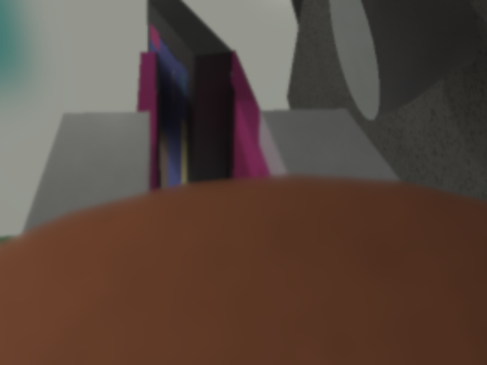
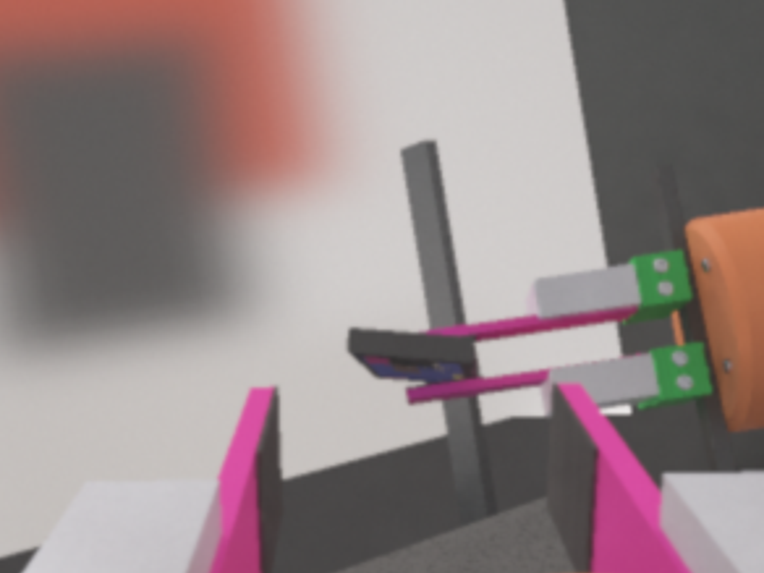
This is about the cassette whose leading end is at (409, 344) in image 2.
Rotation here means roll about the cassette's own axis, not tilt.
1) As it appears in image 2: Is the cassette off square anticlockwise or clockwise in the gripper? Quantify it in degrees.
14° clockwise
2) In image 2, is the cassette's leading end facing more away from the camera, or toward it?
Toward
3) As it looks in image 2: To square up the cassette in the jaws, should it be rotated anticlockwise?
Yes
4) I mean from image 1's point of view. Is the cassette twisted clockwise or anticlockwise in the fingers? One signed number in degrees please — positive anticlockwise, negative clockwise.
+14
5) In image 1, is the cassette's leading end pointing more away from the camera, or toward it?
Away
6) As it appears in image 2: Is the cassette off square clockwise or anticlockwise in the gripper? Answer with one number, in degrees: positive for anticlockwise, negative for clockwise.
-14
